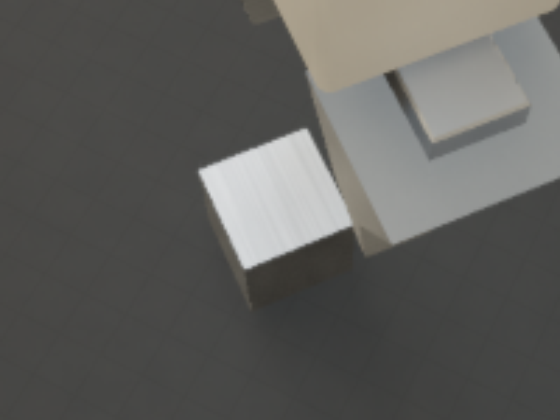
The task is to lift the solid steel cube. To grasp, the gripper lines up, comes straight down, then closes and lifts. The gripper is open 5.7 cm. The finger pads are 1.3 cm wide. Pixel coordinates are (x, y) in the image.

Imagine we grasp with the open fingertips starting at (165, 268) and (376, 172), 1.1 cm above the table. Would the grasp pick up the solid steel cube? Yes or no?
Yes
